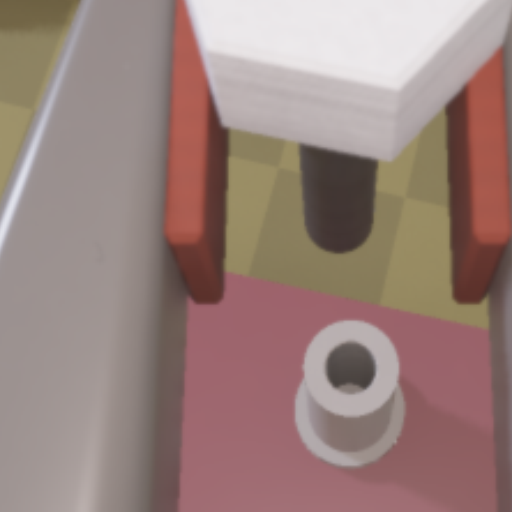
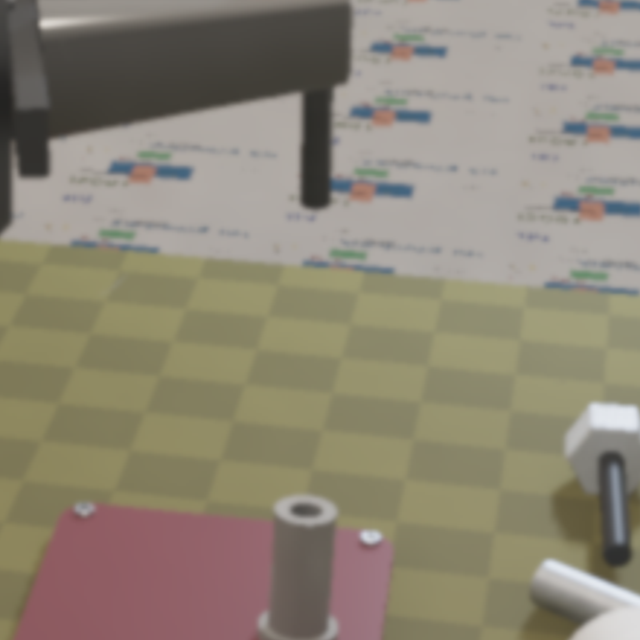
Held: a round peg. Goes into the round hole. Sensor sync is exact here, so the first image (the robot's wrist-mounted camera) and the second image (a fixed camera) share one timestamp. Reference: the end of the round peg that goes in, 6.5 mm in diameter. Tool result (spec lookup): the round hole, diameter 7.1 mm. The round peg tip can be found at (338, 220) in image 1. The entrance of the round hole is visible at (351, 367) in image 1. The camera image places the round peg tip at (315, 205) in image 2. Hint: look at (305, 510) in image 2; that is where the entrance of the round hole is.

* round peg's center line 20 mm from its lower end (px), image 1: (339, 152)
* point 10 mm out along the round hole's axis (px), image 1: (351, 350)
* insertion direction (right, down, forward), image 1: [0.00, 0.46, 0.89]
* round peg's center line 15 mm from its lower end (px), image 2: (316, 135)
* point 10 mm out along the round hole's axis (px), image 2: (308, 468)
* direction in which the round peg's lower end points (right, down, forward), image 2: [0.06, 0.90, 0.43]
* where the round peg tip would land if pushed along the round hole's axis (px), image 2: (296, 506)
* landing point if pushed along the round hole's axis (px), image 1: (338, 380)

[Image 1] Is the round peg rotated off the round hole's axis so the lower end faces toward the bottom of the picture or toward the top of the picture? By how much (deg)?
2° up

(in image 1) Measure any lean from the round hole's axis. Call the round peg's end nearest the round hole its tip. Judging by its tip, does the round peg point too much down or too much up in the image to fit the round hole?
up

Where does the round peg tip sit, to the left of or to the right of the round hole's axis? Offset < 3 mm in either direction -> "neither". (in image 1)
neither

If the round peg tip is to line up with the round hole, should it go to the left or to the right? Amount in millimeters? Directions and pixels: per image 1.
2 mm right

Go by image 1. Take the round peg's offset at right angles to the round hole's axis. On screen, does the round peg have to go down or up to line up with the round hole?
Up

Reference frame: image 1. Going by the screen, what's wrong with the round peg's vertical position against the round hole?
It's low

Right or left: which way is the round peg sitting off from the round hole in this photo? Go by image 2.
left

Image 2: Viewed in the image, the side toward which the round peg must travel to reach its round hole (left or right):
Right
